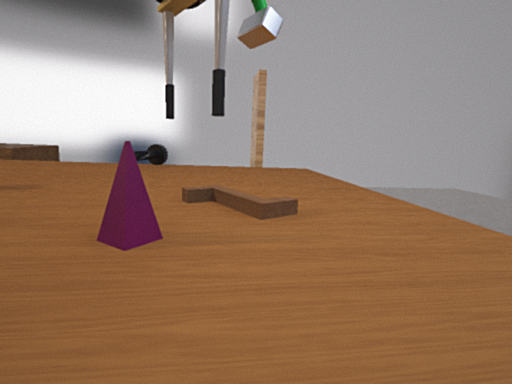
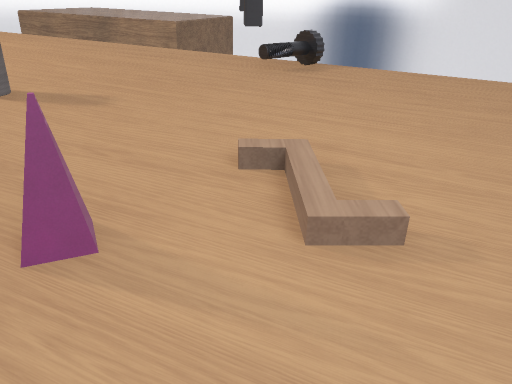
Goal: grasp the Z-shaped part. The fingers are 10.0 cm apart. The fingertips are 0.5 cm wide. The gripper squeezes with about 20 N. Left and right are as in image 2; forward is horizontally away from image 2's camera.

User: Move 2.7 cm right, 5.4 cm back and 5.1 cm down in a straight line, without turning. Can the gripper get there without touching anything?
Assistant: Yes.
